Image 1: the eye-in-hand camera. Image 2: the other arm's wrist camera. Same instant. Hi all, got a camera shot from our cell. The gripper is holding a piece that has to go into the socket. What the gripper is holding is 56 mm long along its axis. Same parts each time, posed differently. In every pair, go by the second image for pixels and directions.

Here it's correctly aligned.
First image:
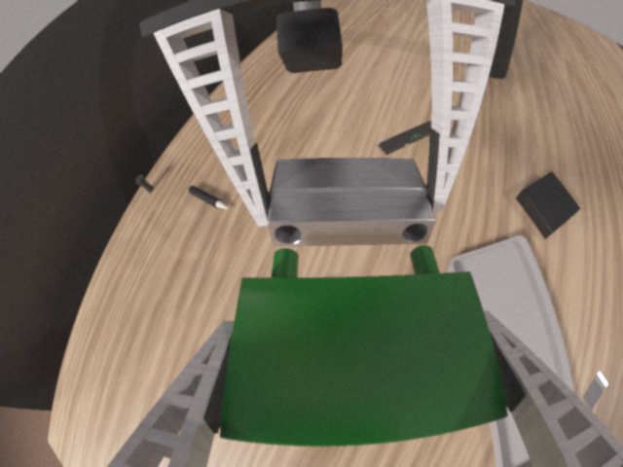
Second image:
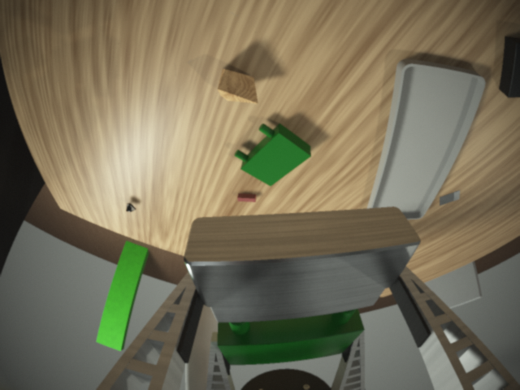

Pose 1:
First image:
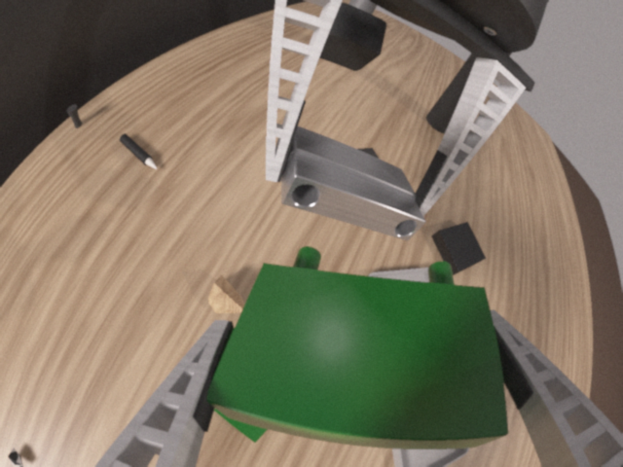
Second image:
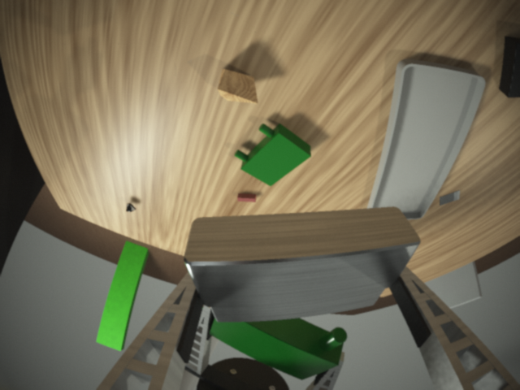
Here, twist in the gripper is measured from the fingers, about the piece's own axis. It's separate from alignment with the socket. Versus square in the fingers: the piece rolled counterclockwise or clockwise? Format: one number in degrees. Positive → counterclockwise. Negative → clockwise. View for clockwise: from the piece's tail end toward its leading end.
0
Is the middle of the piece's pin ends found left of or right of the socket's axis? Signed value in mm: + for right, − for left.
1.7
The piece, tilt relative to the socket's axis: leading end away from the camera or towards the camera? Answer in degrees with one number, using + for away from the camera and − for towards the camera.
6
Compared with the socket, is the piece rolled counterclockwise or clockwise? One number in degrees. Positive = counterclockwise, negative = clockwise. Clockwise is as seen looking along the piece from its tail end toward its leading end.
28
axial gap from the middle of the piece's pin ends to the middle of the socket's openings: 19.2 mm

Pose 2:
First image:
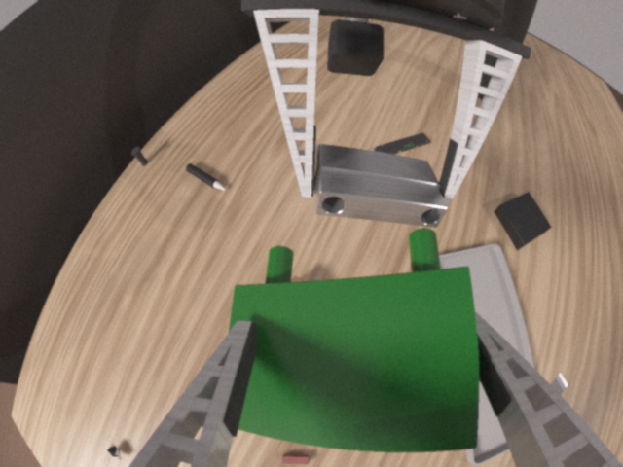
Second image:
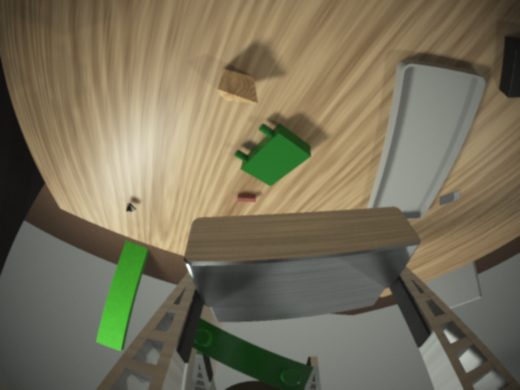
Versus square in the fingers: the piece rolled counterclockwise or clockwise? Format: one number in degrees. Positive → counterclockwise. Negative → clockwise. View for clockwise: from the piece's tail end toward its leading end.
19
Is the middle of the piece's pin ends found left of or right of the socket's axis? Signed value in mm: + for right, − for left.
-19.8
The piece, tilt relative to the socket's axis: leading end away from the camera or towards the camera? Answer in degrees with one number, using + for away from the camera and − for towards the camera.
-15
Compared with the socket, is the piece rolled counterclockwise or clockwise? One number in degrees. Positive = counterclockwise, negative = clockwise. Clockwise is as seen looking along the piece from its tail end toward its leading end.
28
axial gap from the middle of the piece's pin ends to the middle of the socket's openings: 30.4 mm

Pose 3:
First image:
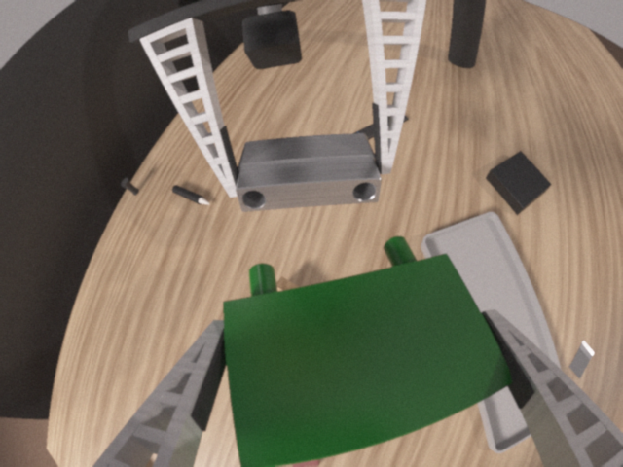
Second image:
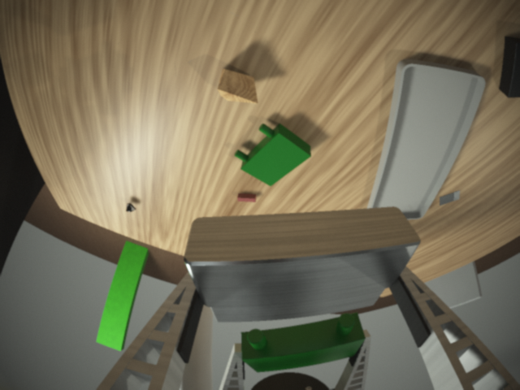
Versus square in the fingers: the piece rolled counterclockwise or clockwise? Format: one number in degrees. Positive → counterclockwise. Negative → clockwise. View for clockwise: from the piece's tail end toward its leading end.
0
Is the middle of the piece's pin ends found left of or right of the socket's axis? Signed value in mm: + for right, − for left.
4.8
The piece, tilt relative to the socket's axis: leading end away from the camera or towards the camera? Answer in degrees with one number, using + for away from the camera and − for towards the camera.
-3
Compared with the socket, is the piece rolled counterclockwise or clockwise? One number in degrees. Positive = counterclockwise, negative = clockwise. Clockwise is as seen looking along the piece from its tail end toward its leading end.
0
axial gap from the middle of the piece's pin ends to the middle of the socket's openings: 30.8 mm

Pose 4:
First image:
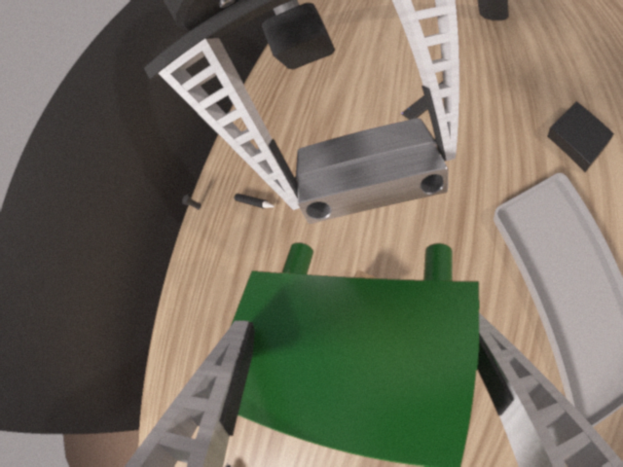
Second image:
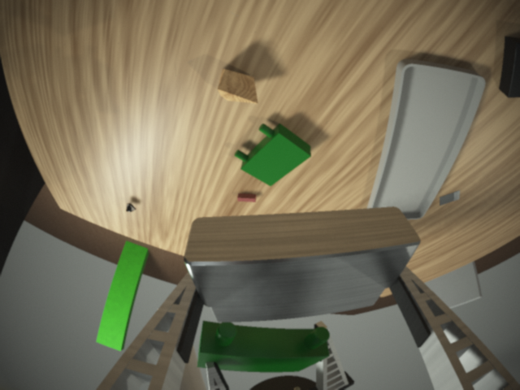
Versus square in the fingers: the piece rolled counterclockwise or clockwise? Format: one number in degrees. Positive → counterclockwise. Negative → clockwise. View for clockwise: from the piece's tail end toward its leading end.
19
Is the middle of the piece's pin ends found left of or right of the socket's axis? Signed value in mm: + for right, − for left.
-5.1
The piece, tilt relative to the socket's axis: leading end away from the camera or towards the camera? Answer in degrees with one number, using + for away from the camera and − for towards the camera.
4
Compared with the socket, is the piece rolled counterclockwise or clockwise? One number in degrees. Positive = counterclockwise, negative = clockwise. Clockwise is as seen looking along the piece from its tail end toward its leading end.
2
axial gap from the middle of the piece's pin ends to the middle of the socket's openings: 24.3 mm

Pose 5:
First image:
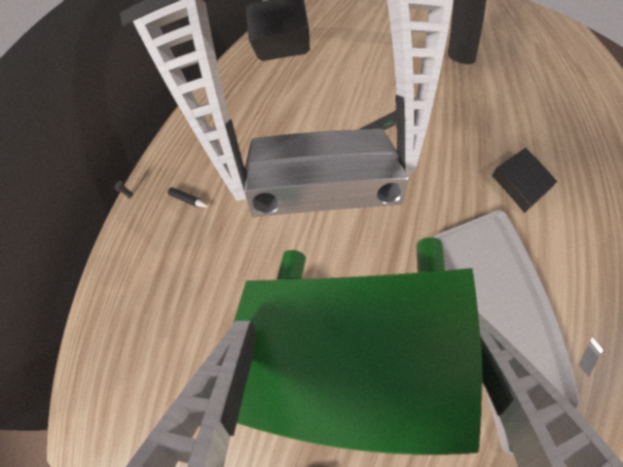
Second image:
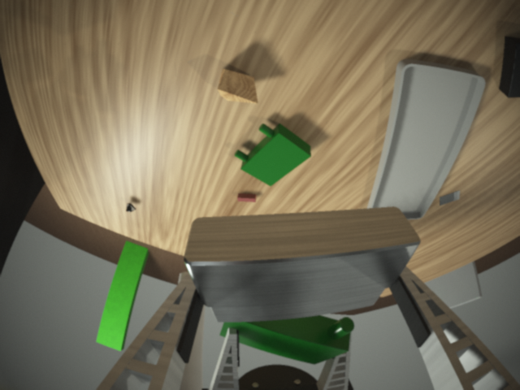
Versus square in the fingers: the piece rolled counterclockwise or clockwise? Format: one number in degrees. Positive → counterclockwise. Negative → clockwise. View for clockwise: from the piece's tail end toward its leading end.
19
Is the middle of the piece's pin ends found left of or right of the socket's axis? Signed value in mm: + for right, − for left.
4.4
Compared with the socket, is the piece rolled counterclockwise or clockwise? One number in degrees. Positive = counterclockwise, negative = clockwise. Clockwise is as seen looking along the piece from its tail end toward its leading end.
19
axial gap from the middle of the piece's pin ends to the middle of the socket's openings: 20.6 mm
